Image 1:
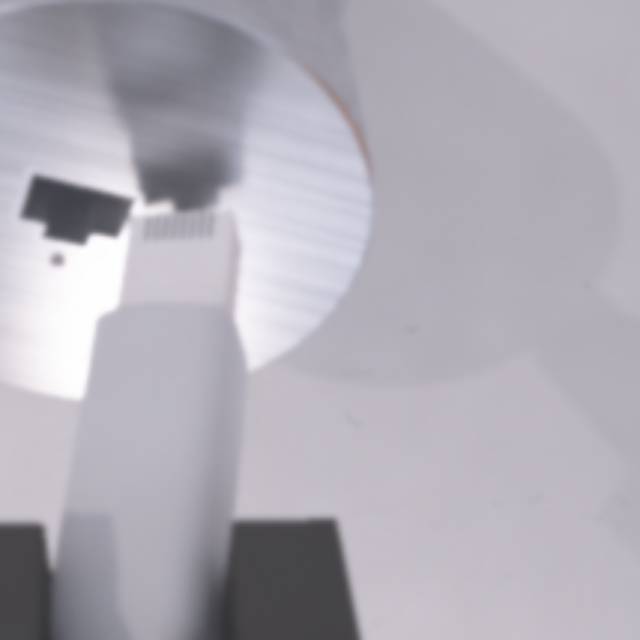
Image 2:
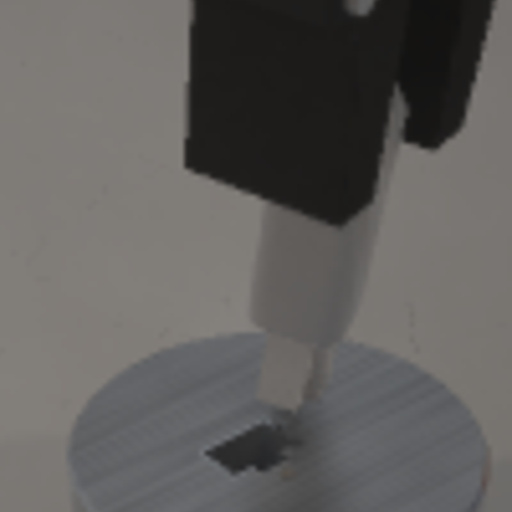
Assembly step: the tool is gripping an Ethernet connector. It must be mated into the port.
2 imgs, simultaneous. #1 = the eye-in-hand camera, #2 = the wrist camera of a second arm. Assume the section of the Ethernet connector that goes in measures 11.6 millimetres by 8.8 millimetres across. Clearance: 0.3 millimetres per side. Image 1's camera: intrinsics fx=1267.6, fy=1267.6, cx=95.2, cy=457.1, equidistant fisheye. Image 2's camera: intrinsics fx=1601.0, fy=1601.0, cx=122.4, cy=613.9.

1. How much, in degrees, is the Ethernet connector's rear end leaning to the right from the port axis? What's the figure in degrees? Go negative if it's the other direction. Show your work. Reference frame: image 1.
Leading end at (186, 229)
30 mm back along its center line: (156, 468)
If it were straight, that would be at (189, 439)
The difference has a component of 29.4 px to the left
At about 10.29 px/mm, that's 29.4 / 10.29 = 2.9 mm
Its rear end leans asin(2.9 / 30) = 6° that way, so its leading end points to the right
=> -6

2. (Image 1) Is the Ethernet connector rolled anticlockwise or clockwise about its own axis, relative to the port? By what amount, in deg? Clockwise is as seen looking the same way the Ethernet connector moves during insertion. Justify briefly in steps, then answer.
Across its leading end, its midline runs from (136, 231) to (238, 227)
Matched to the port, that would run from (137, 215) to (235, 243)
So it's rolled about 29° anticlockwise
=> Anticlockwise, 29 deg

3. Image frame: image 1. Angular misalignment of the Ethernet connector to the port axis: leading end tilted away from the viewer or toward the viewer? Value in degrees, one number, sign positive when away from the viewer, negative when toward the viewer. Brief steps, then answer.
Leading end at (186, 229)
30 mm back along its center line: (156, 468)
If it were straight, that would be at (189, 439)
The difference has a component of 34.6 px away from the viewer
At about 6.37 px/mm, that's 34.6 / 6.37 = 5.4 mm
Its rear end leans asin(5.4 / 30) = 10° that way, so its leading end points toward the viewer
=> -10

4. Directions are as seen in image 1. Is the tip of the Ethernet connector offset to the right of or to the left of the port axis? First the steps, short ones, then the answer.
Leading end at (186, 229), port at (77, 208)
Gap along the axis ≈ 4.3 mm
Pushed straight in, it lands at (186, 203)
Its miss has a component of 109.2 px to the right
Scale that way ≈ 8.79 px/mm
Offset = 109.2 / 8.79 = 12.4 mm
=> Right

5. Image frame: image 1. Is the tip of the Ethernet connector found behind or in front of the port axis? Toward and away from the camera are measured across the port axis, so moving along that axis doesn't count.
In front
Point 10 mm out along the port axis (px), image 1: (72, 267)
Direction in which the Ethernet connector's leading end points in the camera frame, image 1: [0.14, -0.88, 0.46]
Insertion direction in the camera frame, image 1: [0.04, -0.79, 0.61]
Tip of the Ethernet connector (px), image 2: (289, 382)
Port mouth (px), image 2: (249, 448)
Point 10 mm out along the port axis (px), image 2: (251, 392)
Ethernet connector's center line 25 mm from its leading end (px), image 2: (314, 254)
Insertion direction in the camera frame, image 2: [0.03, 0.74, 0.68]
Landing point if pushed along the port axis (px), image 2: (288, 405)
